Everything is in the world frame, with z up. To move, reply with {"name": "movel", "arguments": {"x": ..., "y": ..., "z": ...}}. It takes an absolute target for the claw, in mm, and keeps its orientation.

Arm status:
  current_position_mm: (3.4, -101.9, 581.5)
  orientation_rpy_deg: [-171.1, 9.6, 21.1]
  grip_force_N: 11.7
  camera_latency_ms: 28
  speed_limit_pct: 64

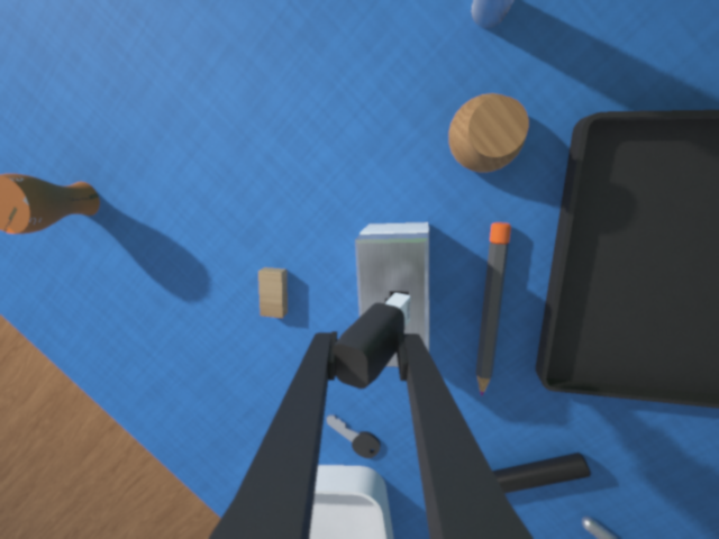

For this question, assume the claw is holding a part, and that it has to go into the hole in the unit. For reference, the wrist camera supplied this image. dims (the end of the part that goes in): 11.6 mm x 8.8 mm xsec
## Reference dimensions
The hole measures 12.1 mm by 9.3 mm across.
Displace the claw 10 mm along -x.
{"name": "movel", "arguments": {"x": -6.6, "y": -101.9, "z": 581.5}}
